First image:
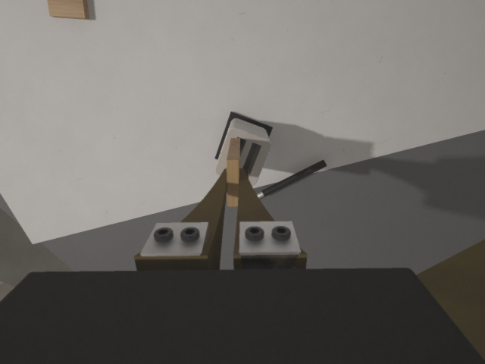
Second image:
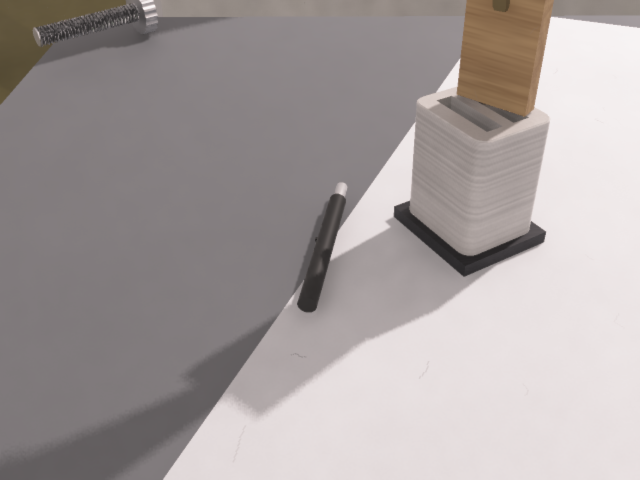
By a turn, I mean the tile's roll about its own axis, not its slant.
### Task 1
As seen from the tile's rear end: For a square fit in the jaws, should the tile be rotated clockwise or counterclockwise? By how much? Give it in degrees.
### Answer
Counterclockwise, 1°
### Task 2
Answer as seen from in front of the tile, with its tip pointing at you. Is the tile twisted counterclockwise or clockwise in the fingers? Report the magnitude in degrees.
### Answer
Counterclockwise, 1°
